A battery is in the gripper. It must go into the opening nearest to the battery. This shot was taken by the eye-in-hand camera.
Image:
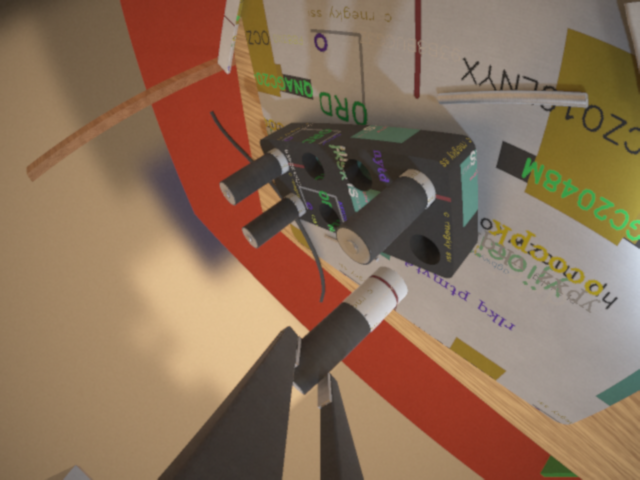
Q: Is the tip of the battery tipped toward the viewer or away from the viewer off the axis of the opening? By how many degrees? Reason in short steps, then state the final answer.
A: If it were straight, the battery would be seen about 61° from end-on
It's seen about 61° from end-on
Its rear end leans 61 - 61 = 0°
Final answer: 0°
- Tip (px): (392,281)
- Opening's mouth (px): (424,250)
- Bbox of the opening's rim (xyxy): [409, 234, 440, 265]
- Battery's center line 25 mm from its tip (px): (356,316)
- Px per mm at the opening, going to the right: 1.9
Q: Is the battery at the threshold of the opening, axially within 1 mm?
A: No
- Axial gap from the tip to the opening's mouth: 27.5 mm
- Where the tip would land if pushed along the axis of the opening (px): (424,246)
